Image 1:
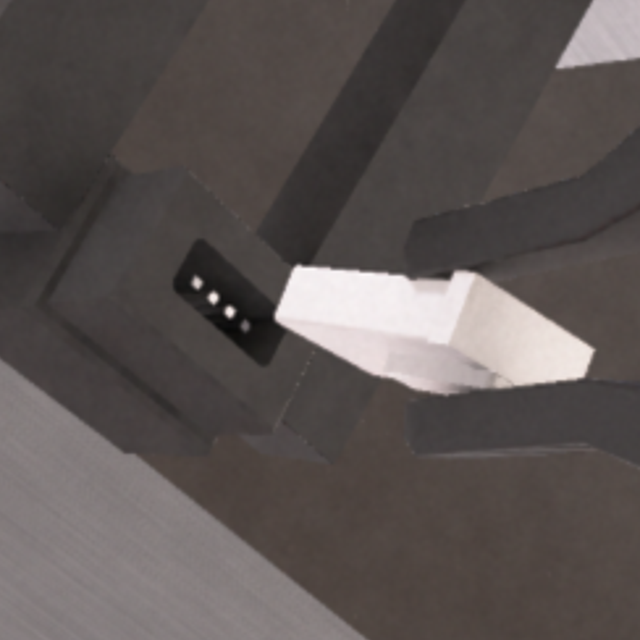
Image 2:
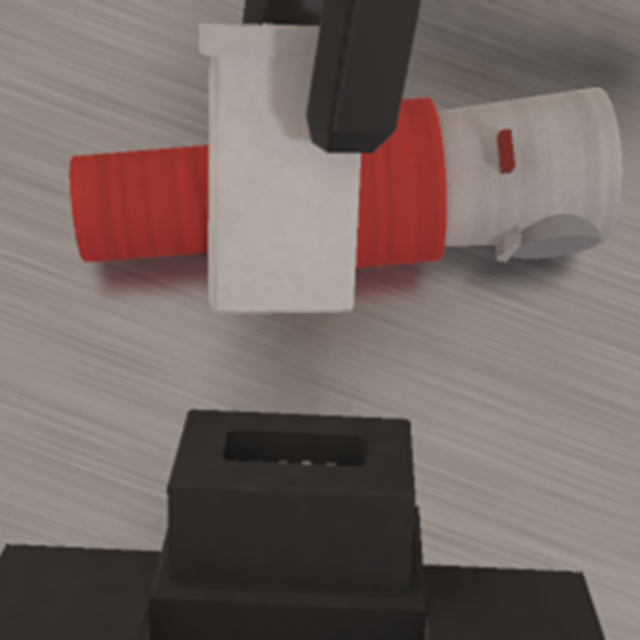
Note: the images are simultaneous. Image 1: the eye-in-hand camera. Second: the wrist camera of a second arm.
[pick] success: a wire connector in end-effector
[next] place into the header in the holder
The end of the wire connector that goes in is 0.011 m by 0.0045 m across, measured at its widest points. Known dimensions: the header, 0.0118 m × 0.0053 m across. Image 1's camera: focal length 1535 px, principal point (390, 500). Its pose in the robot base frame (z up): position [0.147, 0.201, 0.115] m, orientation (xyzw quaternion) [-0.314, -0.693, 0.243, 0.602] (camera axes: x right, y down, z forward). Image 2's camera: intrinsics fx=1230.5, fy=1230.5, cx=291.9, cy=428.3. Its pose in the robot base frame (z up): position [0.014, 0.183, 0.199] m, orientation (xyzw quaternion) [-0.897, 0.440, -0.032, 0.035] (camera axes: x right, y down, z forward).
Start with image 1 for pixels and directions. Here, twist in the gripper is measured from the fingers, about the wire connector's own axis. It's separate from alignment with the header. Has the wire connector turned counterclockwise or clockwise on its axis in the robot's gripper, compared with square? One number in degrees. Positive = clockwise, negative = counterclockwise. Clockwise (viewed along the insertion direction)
+19
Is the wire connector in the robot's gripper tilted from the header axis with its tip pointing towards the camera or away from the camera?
Away
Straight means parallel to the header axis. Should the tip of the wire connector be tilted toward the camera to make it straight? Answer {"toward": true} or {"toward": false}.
{"toward": true}
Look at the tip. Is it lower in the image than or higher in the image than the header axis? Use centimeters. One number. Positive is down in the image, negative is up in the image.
+0.20
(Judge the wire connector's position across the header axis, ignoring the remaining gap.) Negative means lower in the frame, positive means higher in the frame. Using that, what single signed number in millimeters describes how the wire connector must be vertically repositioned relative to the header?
+2.0 mm
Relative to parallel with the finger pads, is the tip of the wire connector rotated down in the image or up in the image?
Up
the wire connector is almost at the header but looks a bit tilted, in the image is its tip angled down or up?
its tip is angled up.
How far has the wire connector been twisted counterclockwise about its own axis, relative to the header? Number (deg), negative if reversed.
+12
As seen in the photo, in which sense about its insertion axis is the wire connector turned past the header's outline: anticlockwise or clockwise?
anticlockwise
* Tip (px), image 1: (335, 321)
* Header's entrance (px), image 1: (232, 304)
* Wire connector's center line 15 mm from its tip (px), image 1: (464, 339)
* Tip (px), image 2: (280, 306)
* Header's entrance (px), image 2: (295, 447)
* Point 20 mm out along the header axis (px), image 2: (301, 215)
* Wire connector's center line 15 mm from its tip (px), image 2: (285, 111)
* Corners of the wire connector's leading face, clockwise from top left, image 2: (207, 300), (342, 299), (354, 313), (213, 314)
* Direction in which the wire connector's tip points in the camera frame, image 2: [-0.03, 0.94, 0.34]
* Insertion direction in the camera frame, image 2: [-0.02, 0.88, 0.47]
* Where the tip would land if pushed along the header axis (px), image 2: (277, 439)
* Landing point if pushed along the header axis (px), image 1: (238, 327)
